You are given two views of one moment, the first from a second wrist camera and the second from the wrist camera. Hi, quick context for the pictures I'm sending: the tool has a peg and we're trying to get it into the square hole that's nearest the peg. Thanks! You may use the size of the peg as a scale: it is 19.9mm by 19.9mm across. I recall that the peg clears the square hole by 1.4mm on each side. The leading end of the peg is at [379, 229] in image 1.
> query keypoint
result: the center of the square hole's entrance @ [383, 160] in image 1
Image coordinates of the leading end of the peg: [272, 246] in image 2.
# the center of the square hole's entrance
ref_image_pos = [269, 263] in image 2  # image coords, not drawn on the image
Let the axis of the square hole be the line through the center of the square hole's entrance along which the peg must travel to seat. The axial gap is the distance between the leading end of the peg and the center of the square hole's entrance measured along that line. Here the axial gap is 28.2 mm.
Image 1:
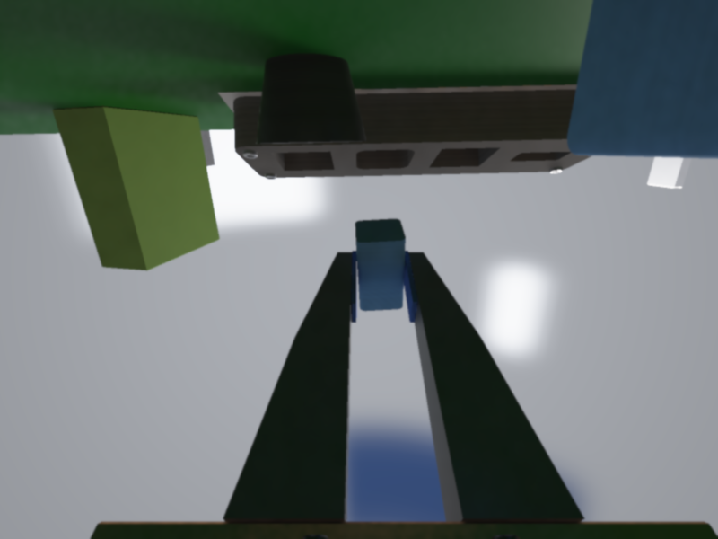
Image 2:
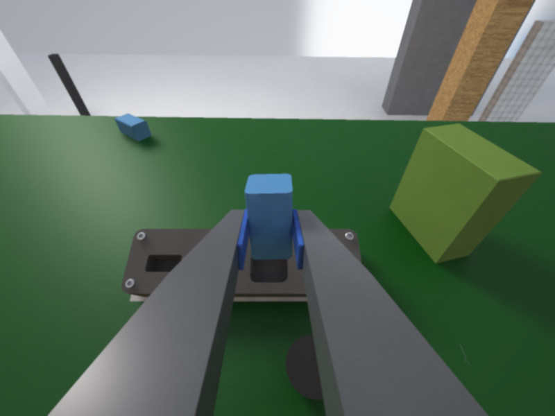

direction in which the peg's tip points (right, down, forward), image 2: [0.03, 0.86, 0.51]
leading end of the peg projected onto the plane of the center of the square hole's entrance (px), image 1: [377, 162]

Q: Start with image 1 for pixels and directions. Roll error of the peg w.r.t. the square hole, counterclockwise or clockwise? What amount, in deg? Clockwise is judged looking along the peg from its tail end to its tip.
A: 0 deg
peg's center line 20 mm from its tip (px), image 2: [270, 212]

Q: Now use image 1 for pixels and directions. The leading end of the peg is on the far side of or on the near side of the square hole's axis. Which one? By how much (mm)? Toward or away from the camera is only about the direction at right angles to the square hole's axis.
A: 2.1 mm to the far side

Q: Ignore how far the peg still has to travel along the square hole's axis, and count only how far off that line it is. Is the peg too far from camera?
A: Yes

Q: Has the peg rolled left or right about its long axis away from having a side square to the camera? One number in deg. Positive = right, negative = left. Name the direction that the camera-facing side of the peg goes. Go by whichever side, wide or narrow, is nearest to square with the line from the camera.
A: 4
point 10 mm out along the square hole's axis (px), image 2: [268, 259]
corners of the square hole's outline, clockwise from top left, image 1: [356, 150], [416, 149], [407, 168], [356, 169]
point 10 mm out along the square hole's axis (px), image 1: [384, 184]
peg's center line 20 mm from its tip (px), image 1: [379, 269]
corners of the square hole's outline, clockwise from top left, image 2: [251, 245], [287, 245], [288, 282], [249, 282]

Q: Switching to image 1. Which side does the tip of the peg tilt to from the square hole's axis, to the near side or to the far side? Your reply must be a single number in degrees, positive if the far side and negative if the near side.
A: -35
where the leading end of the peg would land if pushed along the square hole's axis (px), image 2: [273, 259]

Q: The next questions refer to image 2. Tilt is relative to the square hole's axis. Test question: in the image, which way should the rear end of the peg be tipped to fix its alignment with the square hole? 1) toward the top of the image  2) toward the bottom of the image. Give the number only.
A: 2

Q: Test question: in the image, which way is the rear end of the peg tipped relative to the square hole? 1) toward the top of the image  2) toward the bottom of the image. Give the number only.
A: 1
